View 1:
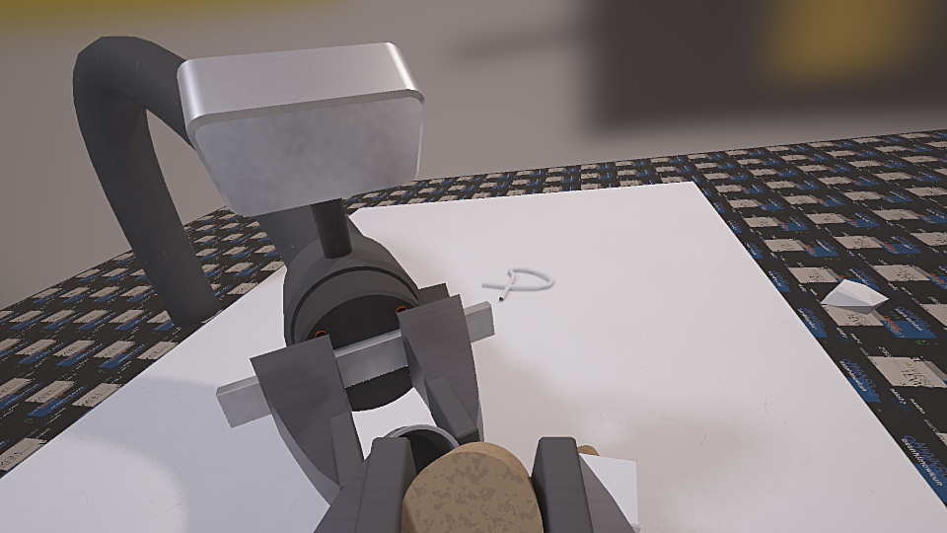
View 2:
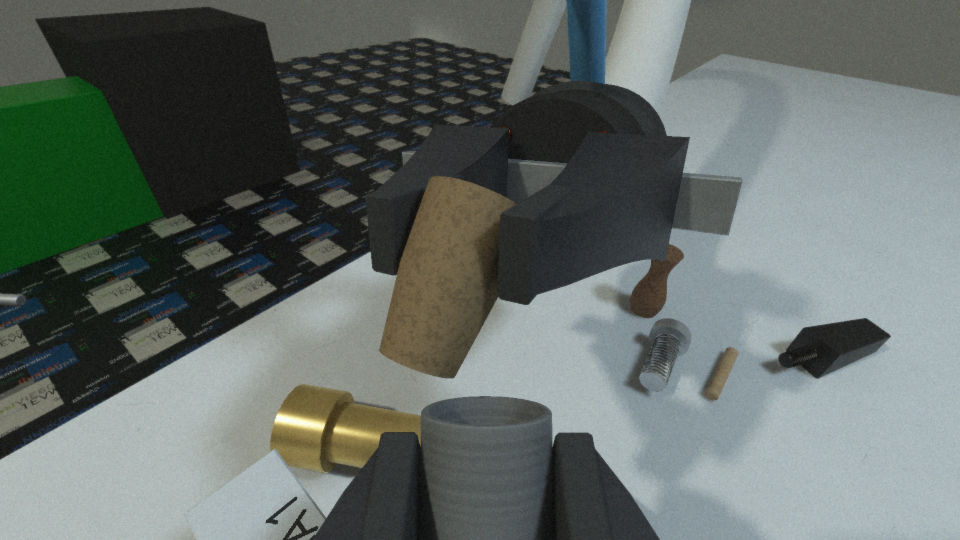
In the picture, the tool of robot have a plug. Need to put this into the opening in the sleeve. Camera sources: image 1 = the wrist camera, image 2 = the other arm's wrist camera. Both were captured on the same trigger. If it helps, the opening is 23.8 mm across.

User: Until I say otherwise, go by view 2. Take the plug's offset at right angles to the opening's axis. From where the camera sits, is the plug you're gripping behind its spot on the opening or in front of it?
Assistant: Behind

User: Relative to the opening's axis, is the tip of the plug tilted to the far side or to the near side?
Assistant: Far side

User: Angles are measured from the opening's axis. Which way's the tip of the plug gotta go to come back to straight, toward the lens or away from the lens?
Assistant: Toward

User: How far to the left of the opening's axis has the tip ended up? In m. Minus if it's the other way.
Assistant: 0.0147

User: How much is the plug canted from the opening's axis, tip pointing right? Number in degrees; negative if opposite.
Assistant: -20

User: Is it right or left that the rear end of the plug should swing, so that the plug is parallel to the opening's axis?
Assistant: Left
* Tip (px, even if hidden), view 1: (488, 481)
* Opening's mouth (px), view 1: (420, 476)
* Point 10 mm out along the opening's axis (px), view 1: (423, 479)
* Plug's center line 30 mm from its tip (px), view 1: (475, 515)
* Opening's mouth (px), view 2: (486, 409)
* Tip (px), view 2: (417, 362)
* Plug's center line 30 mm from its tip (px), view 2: (465, 238)
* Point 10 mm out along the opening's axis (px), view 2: (486, 359)
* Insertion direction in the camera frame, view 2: [0.00, 1.00, -0.09]
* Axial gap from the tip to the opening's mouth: 0.0084 m
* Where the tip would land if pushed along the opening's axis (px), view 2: (416, 401)
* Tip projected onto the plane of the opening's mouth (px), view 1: (481, 479)

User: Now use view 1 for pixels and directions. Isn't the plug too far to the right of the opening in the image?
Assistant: Yes

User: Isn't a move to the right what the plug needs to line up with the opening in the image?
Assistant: No
